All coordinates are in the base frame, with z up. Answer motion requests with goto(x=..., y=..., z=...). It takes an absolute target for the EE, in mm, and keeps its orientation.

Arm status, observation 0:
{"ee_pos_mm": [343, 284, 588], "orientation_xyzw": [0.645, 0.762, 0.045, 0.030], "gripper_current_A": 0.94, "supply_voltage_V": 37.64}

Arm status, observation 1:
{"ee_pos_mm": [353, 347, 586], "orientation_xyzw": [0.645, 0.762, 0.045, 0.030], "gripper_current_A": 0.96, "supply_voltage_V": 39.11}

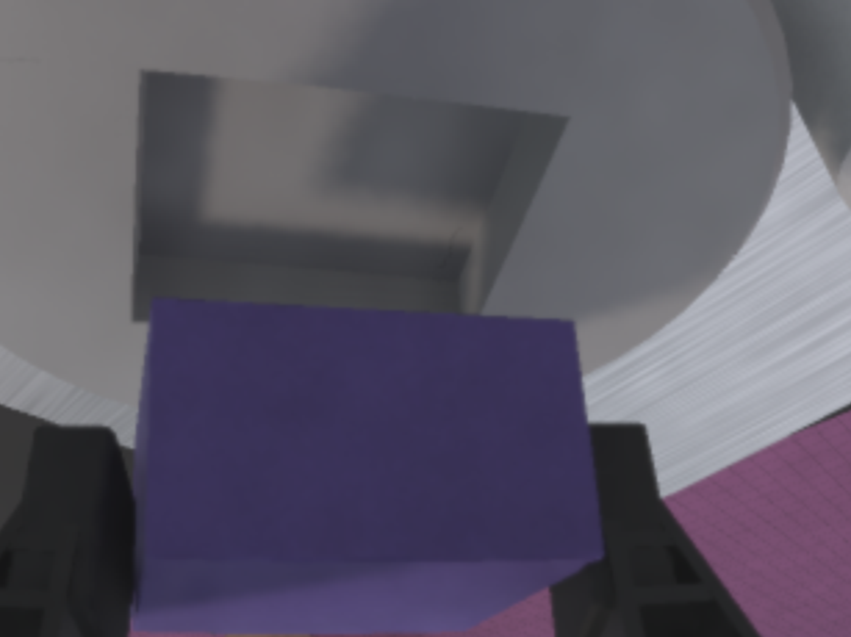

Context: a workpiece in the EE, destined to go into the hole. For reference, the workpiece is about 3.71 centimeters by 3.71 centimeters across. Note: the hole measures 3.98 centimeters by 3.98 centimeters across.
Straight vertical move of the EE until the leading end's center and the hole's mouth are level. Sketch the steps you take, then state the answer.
Now at [353, 347, 586]
Move by [0, 0, -15]
x: 353 + 0 = 353
y: 347 + 0 = 347
z: 586 - 15 = 571
Answer: goto(x=353, y=347, z=571)
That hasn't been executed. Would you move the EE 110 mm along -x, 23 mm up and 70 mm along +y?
goto(x=243, y=417, z=609)
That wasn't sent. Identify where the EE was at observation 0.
[343, 284, 588]
